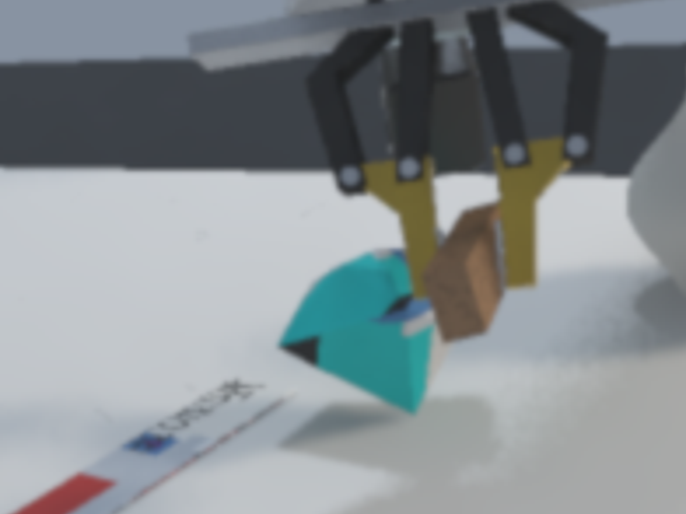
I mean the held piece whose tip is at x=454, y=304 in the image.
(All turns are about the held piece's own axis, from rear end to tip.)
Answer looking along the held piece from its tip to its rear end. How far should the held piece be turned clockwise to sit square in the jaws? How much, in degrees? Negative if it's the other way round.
10

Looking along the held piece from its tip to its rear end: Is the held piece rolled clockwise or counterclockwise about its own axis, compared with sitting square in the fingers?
counterclockwise

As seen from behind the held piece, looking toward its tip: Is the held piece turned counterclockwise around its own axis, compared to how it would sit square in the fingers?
no
